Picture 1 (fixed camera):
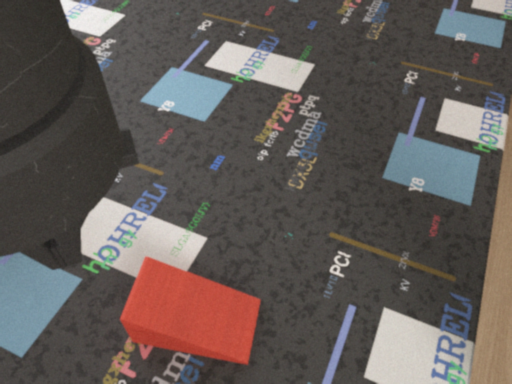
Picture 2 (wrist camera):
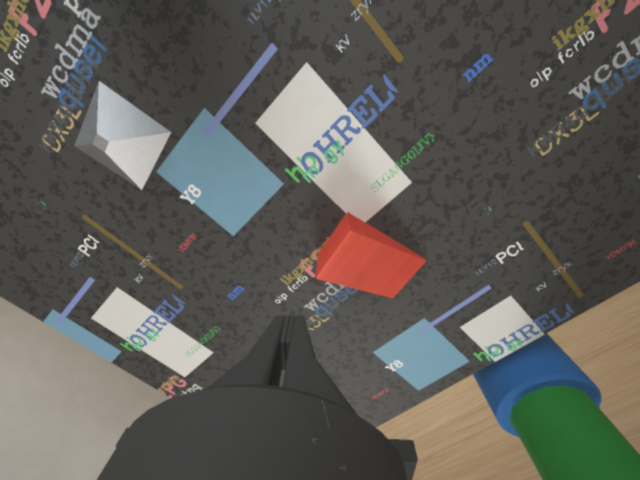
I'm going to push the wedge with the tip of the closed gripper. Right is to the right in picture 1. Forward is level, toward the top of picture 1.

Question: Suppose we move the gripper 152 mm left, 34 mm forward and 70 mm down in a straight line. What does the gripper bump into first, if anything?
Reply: Nothing
